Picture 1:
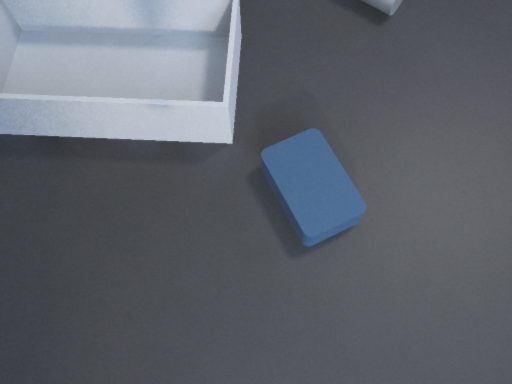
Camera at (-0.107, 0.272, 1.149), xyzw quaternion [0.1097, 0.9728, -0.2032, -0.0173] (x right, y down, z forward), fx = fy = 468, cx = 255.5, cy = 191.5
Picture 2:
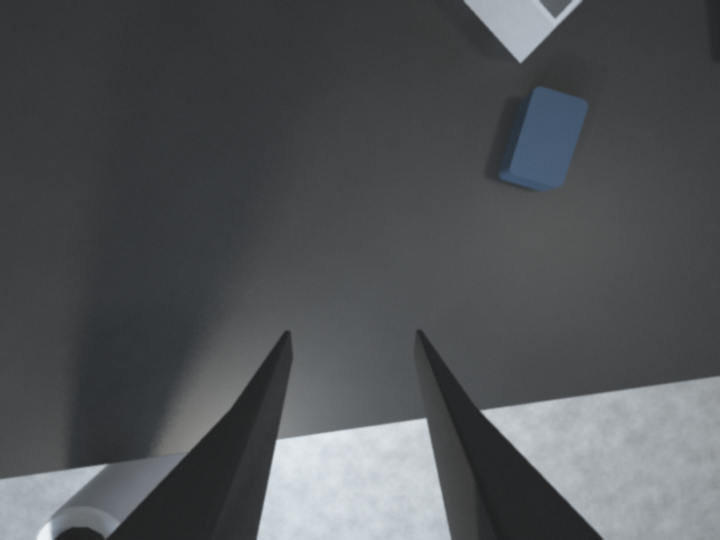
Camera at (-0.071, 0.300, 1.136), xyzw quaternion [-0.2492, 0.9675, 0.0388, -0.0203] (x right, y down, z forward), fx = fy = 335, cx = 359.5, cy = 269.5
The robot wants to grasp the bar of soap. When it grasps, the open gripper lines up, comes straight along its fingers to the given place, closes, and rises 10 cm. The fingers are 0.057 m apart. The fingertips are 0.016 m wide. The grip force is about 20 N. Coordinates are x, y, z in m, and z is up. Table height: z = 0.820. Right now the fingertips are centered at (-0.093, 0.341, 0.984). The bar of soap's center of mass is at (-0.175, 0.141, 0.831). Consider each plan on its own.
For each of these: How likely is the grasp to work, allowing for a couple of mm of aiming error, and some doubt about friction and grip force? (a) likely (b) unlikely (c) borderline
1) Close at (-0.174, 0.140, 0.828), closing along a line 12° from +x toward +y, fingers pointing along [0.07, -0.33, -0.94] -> a
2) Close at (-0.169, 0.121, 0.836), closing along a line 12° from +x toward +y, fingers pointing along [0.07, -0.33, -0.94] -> a
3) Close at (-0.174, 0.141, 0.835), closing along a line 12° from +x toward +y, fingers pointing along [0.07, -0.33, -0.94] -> a
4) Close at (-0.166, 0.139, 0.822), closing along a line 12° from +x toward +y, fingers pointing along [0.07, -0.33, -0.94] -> b
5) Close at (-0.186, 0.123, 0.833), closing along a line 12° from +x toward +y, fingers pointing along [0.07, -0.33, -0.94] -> b
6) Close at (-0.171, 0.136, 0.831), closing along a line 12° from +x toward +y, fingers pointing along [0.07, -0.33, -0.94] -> c
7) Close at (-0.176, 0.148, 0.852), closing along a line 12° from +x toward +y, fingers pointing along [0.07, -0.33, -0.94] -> b
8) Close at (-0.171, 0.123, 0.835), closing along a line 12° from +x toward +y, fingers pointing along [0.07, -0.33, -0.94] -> a
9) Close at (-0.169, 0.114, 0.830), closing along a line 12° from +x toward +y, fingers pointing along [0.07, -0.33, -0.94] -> a
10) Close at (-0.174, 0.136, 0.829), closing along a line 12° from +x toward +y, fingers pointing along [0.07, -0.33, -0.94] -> a
